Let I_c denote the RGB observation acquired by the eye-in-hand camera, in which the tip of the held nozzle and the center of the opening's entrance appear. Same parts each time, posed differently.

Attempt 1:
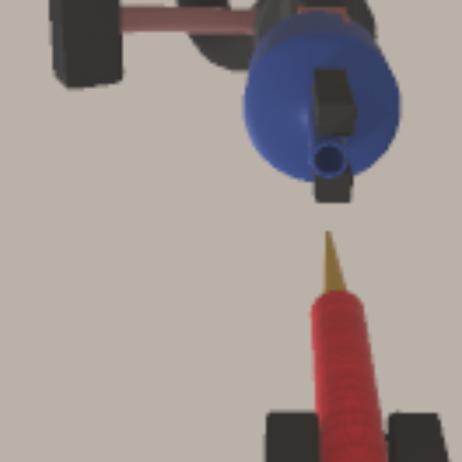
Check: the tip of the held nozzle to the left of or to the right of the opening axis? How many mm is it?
Left, 3.1 mm

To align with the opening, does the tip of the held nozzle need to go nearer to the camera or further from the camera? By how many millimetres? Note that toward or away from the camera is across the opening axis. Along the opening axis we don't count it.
Nearer, 21.1 mm
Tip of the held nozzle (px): (328, 232)

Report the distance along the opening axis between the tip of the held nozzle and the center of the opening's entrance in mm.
Hard to tell from this far: probably 0 to 20 mm. A closer look would help.

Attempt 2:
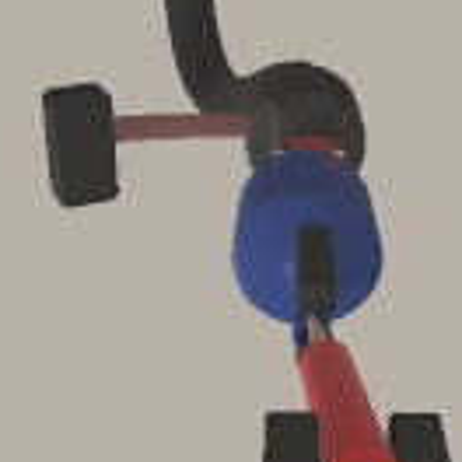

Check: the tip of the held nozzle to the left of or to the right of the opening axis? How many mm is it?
Right, 0.4 mm

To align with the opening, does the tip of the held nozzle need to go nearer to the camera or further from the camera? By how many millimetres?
Further, 7.9 mm
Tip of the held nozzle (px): (310, 316)
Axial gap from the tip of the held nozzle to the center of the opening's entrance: 0.4 mm

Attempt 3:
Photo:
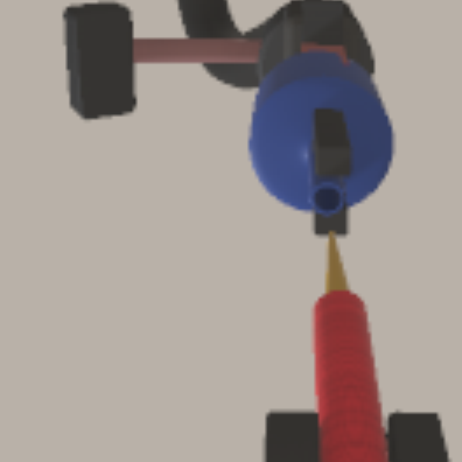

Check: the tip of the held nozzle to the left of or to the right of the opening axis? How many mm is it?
0.0 mm

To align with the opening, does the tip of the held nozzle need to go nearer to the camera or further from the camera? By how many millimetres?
0.0 mm
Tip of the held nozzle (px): (331, 232)

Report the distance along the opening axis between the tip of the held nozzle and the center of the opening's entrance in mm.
Hard to tell from this far: probably 14 to 41 mm. A closer look would help.

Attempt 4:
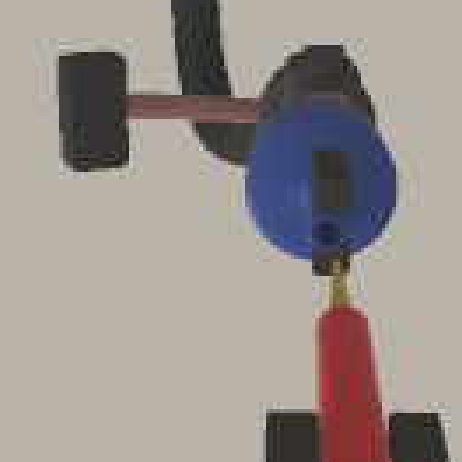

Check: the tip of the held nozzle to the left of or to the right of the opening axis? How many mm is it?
Right, 1.5 mm

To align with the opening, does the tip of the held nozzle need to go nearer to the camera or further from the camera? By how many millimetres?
Nearer, 8.2 mm
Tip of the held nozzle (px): (335, 260)

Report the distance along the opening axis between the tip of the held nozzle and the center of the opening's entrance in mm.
Hard to tell from this far: probably 0 to 18 mm. A closer look would help.

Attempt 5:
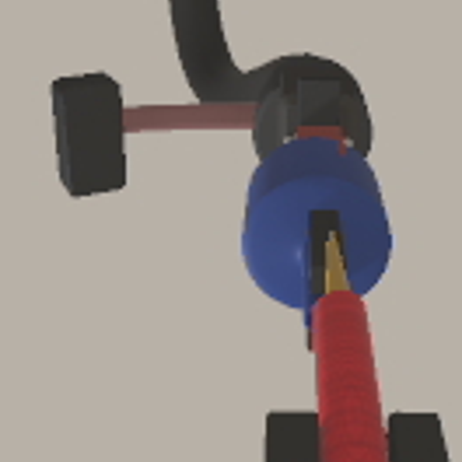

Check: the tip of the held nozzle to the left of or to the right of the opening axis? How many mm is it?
Right, 5.3 mm

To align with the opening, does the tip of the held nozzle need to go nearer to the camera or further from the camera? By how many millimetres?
Further, 31.1 mm
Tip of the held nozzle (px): (331, 232)
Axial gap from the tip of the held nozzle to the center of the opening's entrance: 0.7 mm

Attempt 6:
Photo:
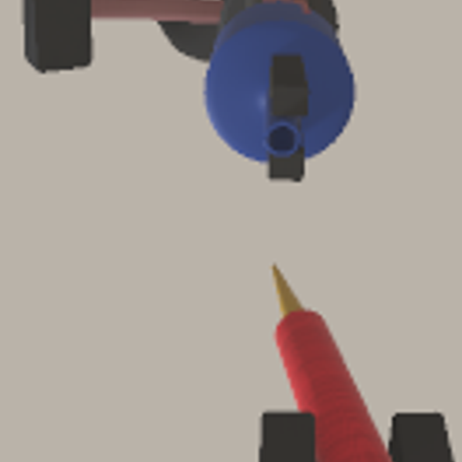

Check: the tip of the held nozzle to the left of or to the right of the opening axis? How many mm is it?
Left, 4.0 mm

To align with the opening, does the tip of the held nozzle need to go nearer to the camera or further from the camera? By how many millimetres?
Nearer, 32.8 mm
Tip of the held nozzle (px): (274, 266)

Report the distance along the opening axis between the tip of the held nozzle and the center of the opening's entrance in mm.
Hard to tell from this far: probably 12 to 39 mm. A closer look would help.

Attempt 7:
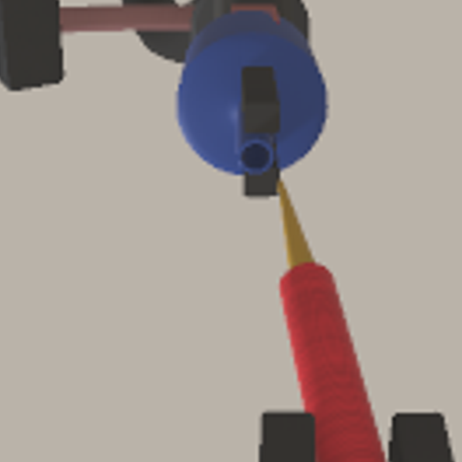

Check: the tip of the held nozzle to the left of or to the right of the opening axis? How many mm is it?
Right, 6.6 mm
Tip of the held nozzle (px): (280, 181)

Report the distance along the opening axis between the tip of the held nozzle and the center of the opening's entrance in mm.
Hard to tell from this far: probably 9 to 36 mm. A closer look would help.

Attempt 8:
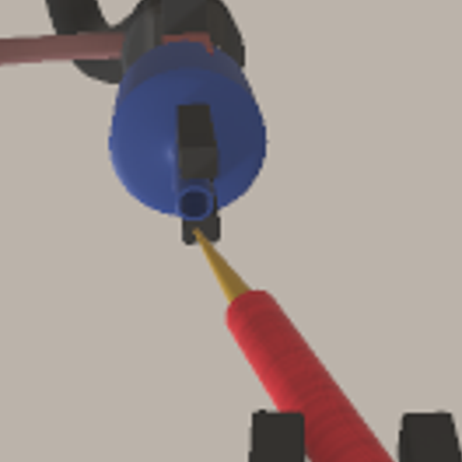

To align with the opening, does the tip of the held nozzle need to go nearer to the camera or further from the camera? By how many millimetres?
Nearer, 4.7 mm
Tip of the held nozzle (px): (196, 230)

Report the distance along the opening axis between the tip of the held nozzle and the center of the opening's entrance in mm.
Hard to tell from this far: probably 0 to 23 mm. A closer look would help.
